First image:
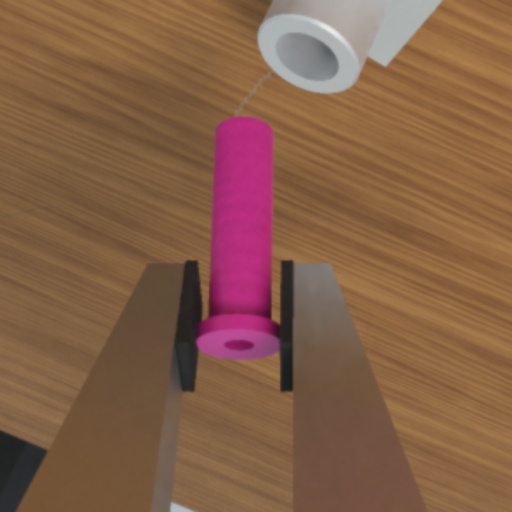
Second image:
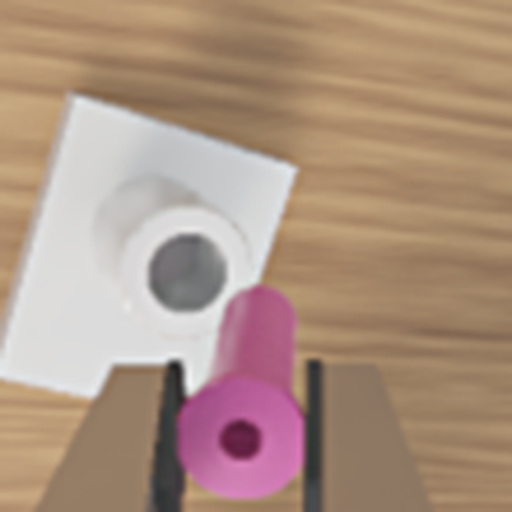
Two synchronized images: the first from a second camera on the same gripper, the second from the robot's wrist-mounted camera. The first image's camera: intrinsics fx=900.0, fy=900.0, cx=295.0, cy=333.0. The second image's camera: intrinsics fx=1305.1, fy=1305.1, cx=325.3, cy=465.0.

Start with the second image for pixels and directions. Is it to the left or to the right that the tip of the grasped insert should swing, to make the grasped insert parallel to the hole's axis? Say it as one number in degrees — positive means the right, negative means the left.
-21

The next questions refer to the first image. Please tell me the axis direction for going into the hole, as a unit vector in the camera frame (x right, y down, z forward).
[0.36, -0.87, 0.35]

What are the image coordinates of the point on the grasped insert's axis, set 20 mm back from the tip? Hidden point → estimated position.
(241, 263)

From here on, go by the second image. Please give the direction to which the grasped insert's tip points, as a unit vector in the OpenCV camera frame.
[0.00, -0.42, 0.91]

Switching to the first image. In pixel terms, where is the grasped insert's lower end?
(244, 133)

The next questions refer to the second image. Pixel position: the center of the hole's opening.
(187, 274)

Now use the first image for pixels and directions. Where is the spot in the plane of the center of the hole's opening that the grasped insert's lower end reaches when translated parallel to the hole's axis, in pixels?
(286, 46)

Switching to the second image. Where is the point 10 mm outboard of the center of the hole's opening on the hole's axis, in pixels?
(212, 298)

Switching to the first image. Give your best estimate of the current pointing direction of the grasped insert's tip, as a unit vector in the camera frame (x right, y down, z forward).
[0.00, -0.93, 0.36]

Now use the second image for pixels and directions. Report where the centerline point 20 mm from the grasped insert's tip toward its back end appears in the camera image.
(248, 390)

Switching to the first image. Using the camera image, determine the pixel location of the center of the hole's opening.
(306, 57)

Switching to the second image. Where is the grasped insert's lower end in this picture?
(258, 321)

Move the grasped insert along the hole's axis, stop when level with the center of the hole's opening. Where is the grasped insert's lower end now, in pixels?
(215, 279)

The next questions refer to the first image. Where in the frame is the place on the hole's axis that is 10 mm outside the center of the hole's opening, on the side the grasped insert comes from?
(282, 110)

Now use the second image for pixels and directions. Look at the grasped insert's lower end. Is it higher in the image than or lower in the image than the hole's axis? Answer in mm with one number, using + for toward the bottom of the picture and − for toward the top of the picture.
1.0
